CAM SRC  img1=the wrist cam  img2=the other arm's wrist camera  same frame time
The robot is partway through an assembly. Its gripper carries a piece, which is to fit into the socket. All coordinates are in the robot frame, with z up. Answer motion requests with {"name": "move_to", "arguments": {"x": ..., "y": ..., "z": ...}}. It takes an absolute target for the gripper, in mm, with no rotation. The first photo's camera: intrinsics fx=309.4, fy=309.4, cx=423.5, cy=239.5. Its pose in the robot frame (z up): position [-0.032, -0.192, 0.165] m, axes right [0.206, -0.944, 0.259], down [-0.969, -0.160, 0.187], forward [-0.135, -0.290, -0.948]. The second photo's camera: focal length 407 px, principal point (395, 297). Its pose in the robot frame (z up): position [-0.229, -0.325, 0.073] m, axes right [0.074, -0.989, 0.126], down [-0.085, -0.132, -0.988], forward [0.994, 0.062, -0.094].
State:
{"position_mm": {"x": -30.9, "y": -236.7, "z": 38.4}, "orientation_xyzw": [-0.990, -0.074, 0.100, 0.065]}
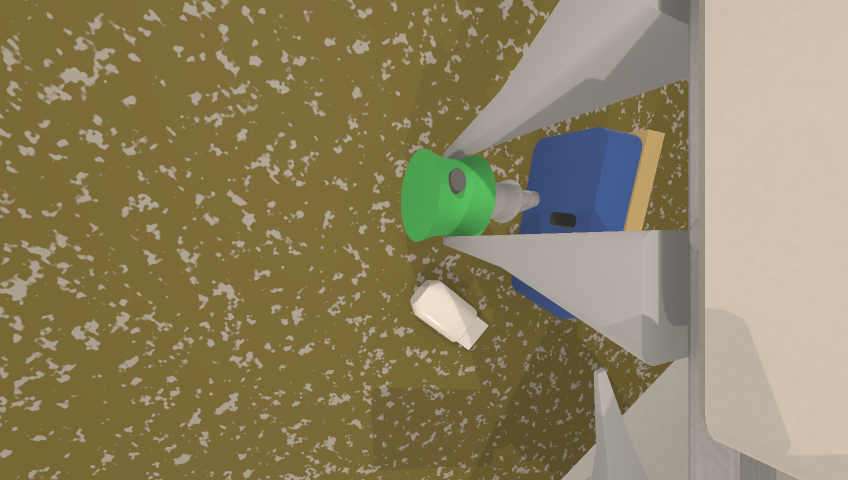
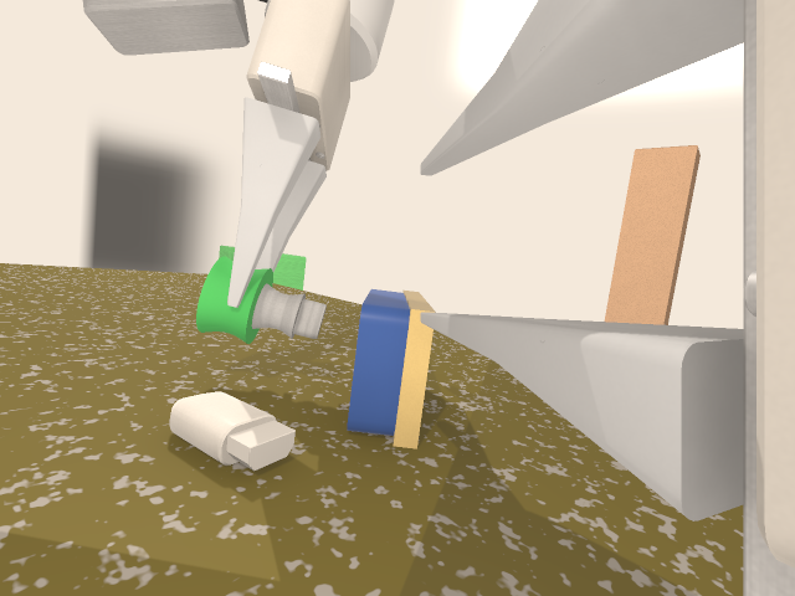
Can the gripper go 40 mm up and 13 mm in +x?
{"name": "move_to", "arguments": {"x": -17.9, "y": -236.7, "z": 78.4}}

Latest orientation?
[-0.990, -0.074, 0.100, 0.065]
